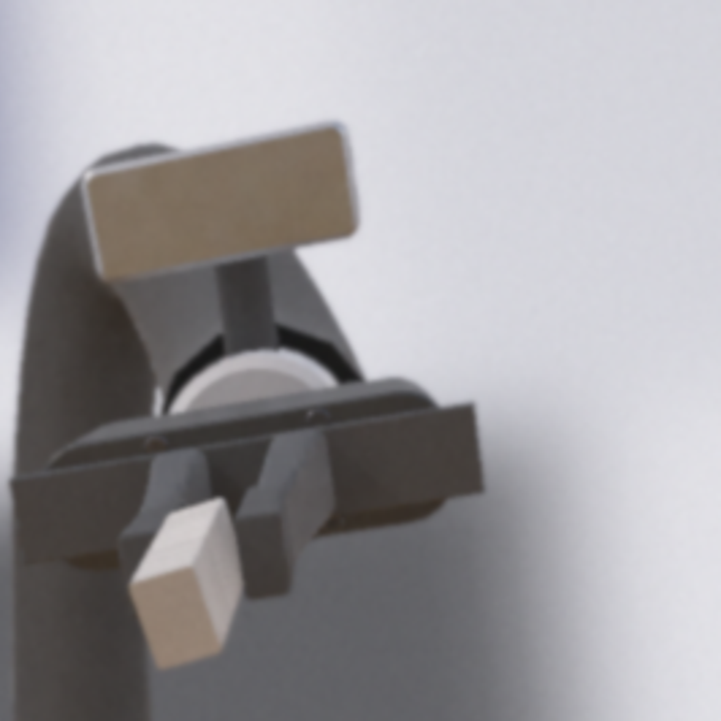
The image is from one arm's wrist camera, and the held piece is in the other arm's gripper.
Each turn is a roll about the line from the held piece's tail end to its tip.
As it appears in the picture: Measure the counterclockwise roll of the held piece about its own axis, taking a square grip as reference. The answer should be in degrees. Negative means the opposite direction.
9
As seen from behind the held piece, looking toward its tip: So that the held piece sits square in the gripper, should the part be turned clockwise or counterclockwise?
Counterclockwise
